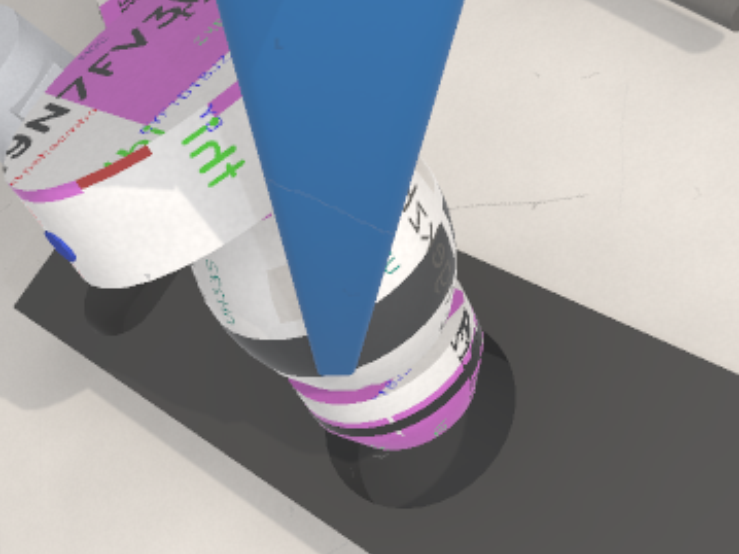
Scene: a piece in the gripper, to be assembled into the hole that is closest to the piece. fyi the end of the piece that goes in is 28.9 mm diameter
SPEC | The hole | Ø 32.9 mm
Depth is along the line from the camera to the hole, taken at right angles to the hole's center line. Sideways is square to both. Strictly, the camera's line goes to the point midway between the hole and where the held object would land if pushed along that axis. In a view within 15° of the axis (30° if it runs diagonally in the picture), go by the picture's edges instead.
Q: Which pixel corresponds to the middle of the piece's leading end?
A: (411, 395)

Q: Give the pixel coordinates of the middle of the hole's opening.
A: (417, 409)

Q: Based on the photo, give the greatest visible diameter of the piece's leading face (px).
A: 137

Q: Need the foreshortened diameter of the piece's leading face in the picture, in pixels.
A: 93

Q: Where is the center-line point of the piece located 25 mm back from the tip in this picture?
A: (345, 284)

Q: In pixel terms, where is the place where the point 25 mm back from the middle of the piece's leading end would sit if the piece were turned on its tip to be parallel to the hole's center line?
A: (339, 325)

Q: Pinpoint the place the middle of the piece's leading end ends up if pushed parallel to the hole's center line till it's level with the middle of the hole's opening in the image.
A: (421, 405)

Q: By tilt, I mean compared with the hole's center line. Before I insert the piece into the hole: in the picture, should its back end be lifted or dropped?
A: Dropped

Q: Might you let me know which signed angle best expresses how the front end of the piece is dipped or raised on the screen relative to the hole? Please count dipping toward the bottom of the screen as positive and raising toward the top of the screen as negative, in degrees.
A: +11°

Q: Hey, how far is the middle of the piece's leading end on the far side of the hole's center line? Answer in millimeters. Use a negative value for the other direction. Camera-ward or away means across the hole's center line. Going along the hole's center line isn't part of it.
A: 0

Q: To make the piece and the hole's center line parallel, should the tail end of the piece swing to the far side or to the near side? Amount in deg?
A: 12° to the near side

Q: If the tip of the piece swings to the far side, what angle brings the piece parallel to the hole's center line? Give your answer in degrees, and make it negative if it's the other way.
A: 12
